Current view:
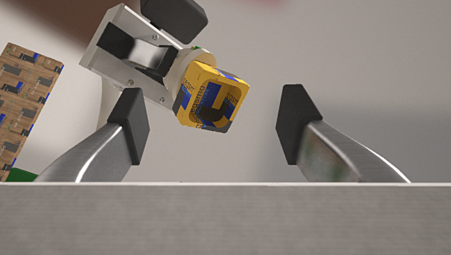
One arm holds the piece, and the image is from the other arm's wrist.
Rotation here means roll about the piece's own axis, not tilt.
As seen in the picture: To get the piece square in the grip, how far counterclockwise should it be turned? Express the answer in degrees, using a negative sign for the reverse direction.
-15.4
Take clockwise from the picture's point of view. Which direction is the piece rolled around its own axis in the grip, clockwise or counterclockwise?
Counterclockwise
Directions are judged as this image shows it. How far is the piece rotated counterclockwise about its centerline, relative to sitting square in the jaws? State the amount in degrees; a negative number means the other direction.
15.4
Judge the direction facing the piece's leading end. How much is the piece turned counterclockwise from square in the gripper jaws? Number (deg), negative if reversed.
15.4
